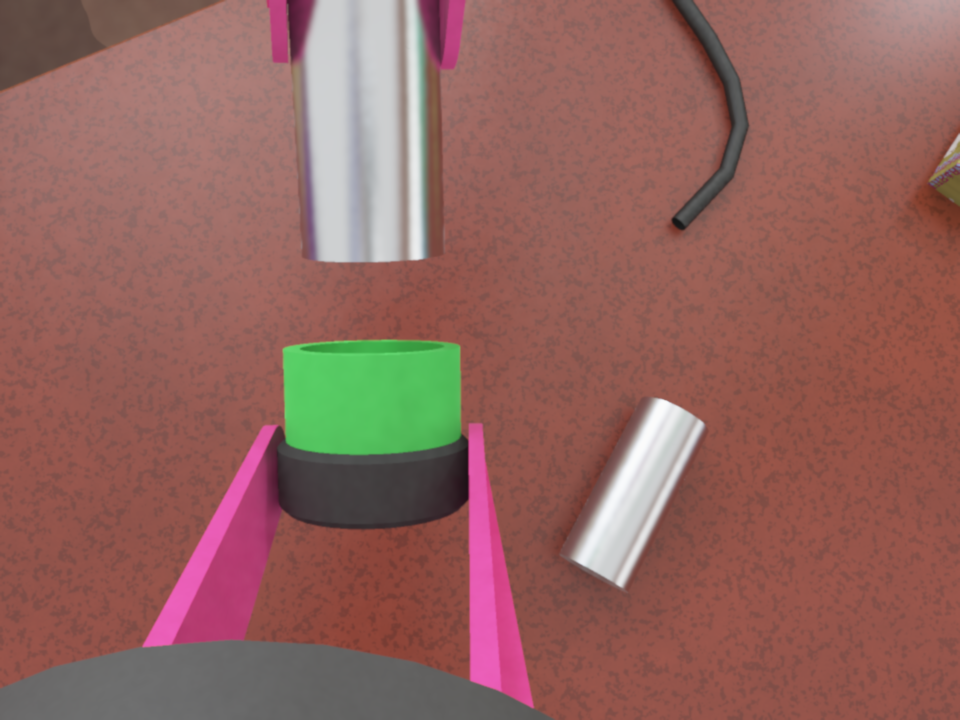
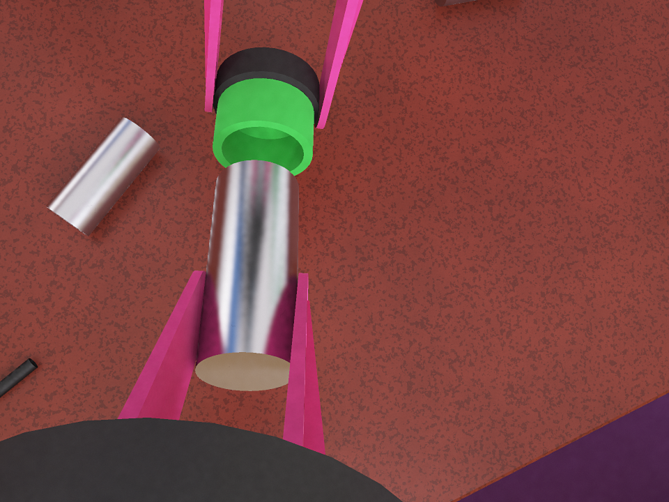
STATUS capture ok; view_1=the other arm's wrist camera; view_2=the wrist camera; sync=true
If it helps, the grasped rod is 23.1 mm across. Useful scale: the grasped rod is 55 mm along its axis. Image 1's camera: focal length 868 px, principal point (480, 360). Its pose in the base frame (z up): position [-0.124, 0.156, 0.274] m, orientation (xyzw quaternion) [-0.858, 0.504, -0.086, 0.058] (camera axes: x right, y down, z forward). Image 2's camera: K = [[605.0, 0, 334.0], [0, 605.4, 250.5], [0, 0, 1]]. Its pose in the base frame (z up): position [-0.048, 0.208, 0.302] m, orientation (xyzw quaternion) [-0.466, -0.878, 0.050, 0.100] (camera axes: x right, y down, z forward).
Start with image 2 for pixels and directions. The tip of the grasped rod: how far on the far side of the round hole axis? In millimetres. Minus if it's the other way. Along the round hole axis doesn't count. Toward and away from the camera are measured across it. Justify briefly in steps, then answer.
Image 2: tip at (257, 187), round hole at (263, 152)
Image 1: tip at (373, 254), round hole at (372, 347)
Let g be the gap along the axis, d the offset away from image 2's camera, and s the offset to the right in image 2
s ≈ -0.7 mm
In image 2 it looks 9.8 mm out along the axis: 0.81 g + 0.59 d = 9.8
In image 1 it looks 15.0 mm out along the axis: 1.0 g + 0.08 d = 15.0
Solving: g = 15.4 mm, d = -4.5 mm
Answer: -4.5

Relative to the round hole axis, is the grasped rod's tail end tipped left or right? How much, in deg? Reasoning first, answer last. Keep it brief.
Tip at (257, 187)
50 mm back along its center line: (247, 353)
If it were straight, that would be at (243, 362)
The difference has a component of 3.2 px right
At about 4.24 px/mm, that's 3.2 / 4.24 = 0.8 mm
Its tail end leans asin(0.8 / 50) = 1° that way, so its tip points left
Answer: right, 1 degree

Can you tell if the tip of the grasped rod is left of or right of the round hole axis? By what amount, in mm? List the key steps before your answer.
Tip at (257, 187), round hole at (263, 152)
Gap along the axis ≈ 15.5 mm
Pushed straight in, it lands at (261, 143)
Its miss has a component of 2.4 px left
Scale that way ≈ 3.42 px/mm
Offset = 2.4 / 3.42 = 0.7 mm
Answer: left, 0.7 mm

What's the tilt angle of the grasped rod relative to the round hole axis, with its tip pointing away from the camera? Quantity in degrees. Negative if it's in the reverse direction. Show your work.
Tip at (257, 187)
50 mm back along its center line: (247, 353)
If it were straight, that would be at (243, 362)
The difference has a component of 7.1 px closer to the camera
At about 1.24 px/mm, that's 7.1 / 1.24 = 5.7 mm
Its tail end leans asin(5.7 / 50) = 7° that way, so its tip points farther from the camera
Answer: 7
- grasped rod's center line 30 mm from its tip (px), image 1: (366, 61)
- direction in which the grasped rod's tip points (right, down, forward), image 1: [0.01, 0.98, 0.21]
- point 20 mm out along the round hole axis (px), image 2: (258, 210)
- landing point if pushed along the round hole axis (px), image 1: (375, 349)

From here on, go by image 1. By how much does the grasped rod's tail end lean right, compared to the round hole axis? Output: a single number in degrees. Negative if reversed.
-1

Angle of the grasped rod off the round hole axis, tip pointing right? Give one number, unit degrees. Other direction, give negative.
1
